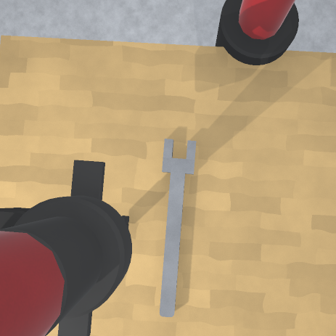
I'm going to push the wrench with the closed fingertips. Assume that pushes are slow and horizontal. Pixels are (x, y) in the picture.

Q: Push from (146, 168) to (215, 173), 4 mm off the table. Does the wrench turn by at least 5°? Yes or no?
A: Yes
